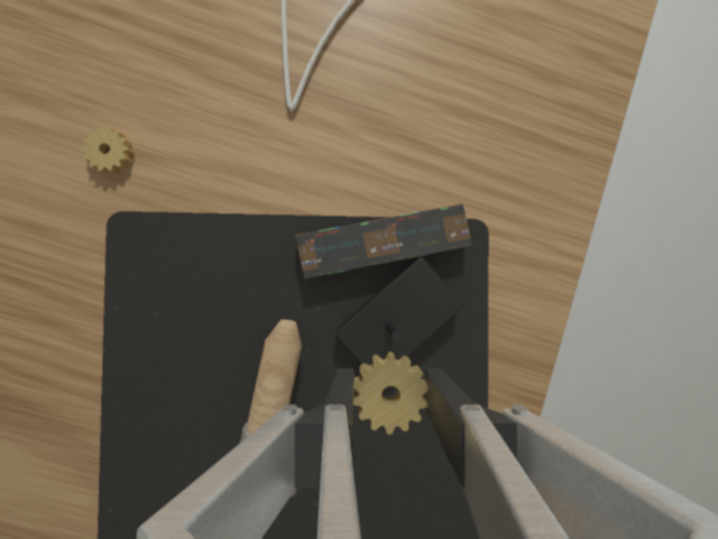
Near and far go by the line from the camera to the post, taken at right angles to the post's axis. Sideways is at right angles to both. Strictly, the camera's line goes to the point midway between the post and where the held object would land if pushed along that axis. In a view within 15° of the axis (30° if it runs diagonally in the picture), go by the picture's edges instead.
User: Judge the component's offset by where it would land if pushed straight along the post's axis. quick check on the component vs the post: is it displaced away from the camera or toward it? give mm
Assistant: away from the camera, 2.5 mm

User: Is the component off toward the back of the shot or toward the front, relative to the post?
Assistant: Toward the back

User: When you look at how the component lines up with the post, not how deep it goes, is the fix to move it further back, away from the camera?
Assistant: No

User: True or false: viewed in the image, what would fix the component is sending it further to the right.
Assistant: True

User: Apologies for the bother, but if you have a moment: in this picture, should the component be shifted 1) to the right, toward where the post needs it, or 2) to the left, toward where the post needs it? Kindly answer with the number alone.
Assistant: 1
